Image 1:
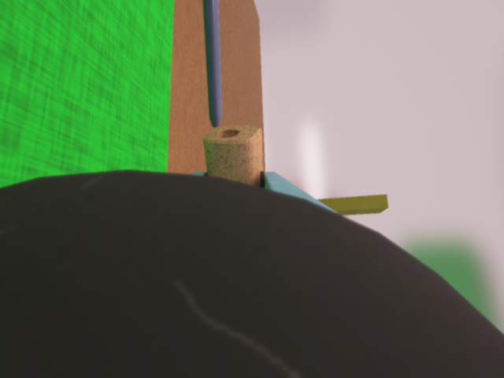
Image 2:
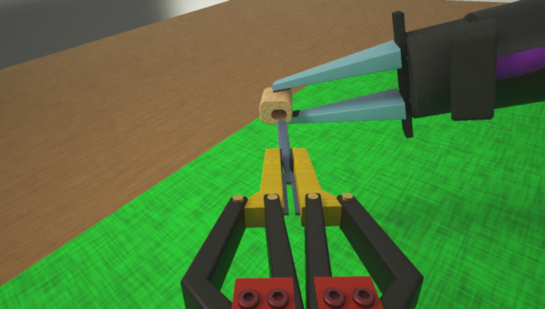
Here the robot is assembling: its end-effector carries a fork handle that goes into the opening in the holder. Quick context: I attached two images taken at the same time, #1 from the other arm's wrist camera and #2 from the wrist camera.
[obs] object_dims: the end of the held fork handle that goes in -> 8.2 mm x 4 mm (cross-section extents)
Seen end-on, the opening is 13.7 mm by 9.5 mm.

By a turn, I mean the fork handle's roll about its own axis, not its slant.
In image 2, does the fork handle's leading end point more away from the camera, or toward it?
away
